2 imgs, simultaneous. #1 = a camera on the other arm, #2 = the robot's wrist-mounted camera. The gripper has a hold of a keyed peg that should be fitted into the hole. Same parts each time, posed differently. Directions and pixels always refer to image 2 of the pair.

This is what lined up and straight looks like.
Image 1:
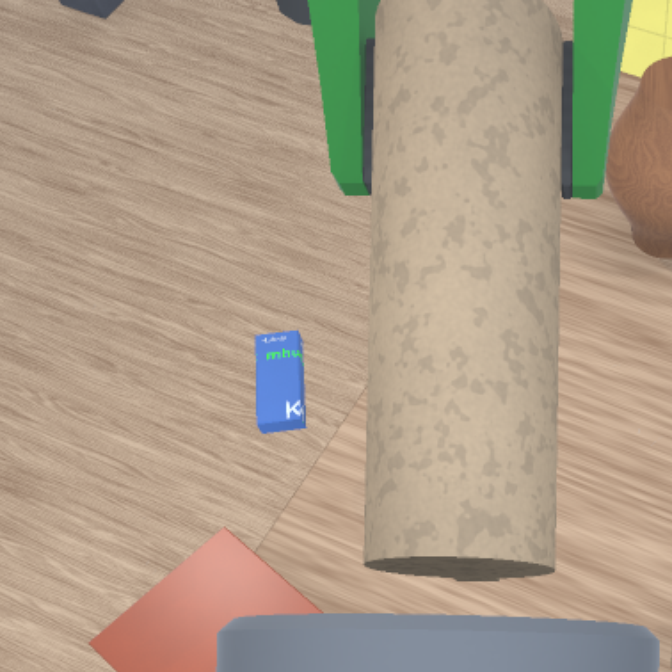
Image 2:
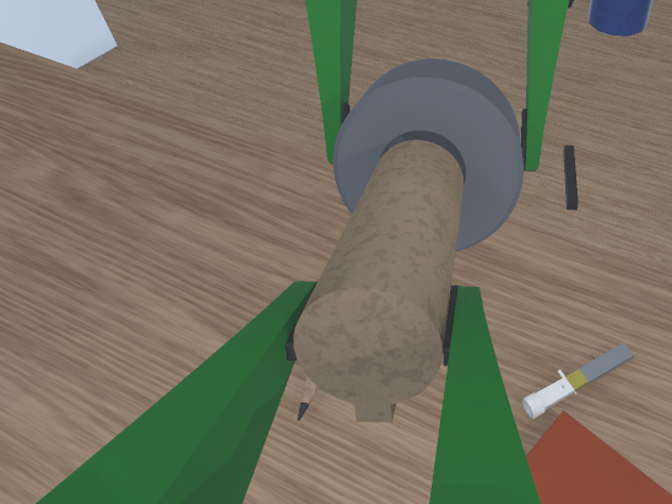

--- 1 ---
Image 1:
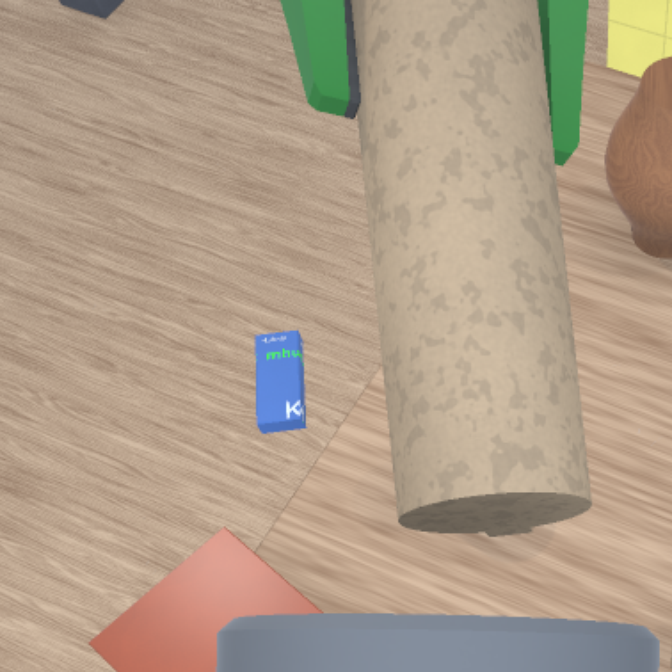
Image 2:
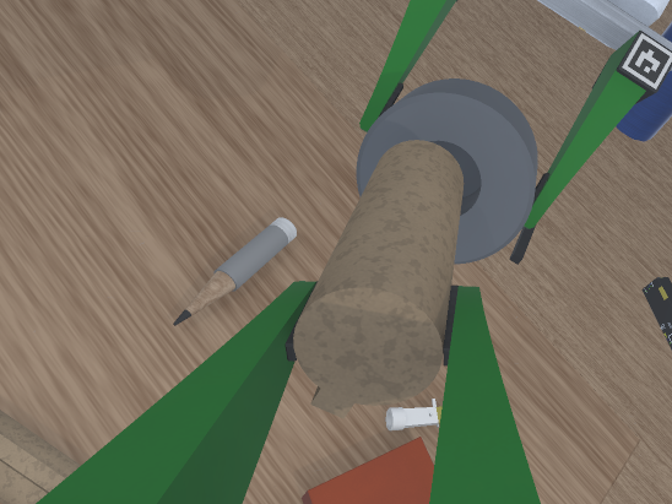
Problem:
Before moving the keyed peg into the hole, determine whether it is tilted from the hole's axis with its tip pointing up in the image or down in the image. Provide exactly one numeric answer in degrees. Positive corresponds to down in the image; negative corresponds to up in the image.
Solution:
-4
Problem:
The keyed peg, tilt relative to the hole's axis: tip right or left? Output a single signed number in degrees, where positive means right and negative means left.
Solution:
-6
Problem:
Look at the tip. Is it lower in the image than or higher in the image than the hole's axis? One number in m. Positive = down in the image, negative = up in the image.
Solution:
-0.0050

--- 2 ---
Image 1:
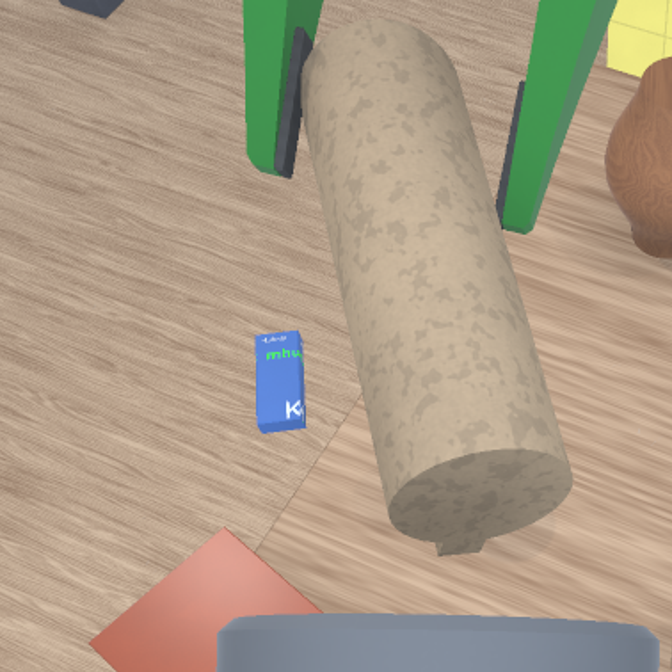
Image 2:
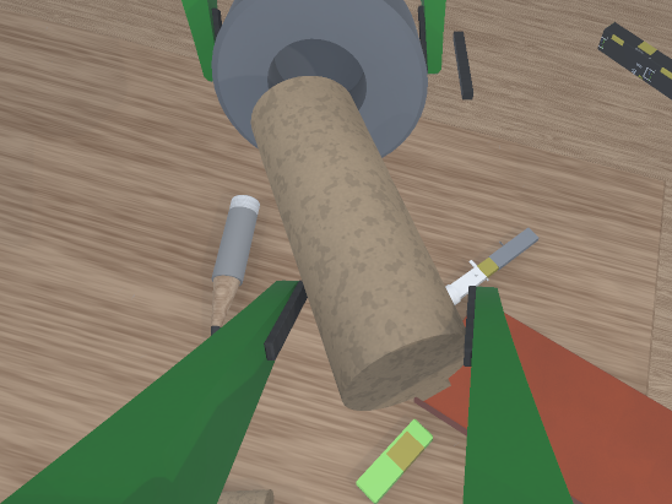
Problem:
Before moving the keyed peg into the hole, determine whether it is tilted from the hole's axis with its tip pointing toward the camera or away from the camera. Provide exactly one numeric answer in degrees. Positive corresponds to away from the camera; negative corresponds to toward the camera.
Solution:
-11
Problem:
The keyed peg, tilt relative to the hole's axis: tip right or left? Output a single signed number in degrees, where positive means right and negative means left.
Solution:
-18
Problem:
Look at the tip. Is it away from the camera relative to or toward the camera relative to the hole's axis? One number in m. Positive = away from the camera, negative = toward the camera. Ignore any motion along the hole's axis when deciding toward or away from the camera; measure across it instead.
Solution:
0.0014
